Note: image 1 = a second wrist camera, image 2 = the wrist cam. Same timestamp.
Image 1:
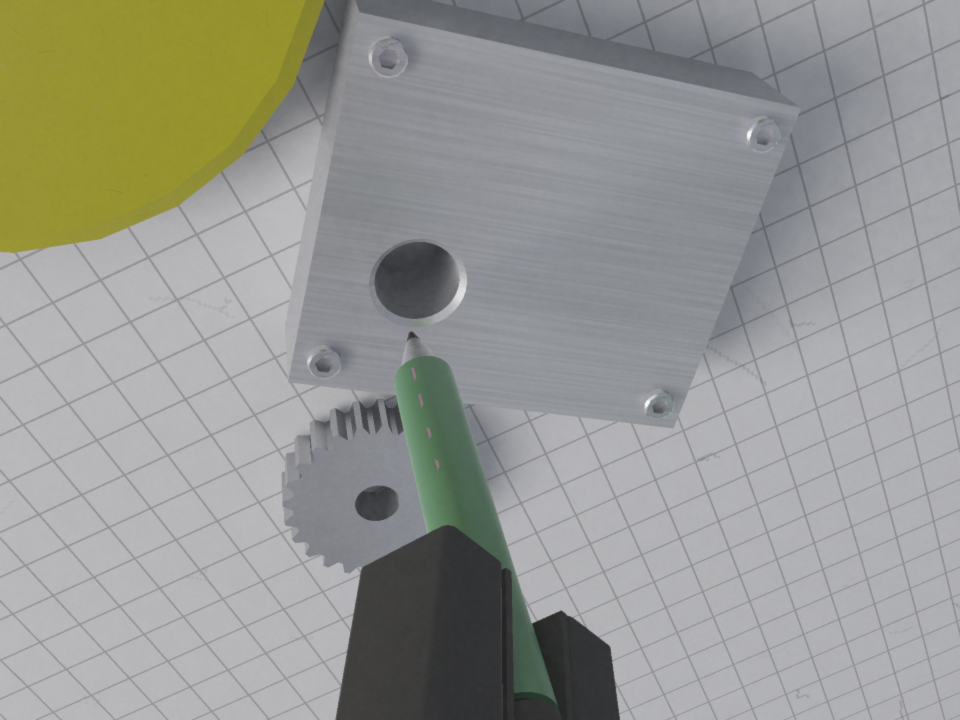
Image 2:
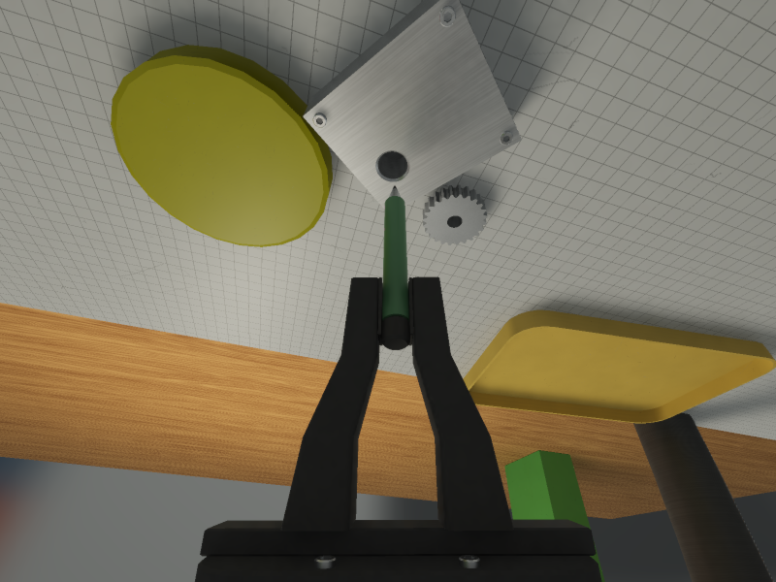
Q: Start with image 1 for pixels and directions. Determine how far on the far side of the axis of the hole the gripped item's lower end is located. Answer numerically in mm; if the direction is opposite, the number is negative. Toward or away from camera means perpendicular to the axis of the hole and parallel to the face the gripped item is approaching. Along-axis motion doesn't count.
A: 3.4
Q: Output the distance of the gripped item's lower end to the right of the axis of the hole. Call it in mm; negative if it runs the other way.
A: -3.3
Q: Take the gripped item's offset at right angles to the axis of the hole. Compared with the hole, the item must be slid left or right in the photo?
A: Right
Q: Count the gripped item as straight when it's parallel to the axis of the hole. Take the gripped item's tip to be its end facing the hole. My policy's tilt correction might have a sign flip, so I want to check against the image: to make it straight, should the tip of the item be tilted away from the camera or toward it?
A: The tip should be tilted away from the camera.
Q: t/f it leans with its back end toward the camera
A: false
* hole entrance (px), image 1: [418, 283]
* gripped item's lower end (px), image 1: [411, 333]
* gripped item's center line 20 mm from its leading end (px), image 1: [429, 401]
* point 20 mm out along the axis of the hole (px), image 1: [434, 340]
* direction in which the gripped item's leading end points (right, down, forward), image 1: [-0.19, -0.54, 0.82]
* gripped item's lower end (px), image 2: [394, 186]
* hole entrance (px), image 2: [392, 166]
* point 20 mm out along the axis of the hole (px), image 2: [391, 189]
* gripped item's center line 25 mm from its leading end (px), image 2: [395, 219]
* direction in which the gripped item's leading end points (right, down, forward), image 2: [0.00, -0.77, 0.64]
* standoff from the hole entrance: 10.1 mm
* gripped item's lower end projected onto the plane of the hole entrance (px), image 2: [395, 175]
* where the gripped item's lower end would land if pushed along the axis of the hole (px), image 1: [404, 305]
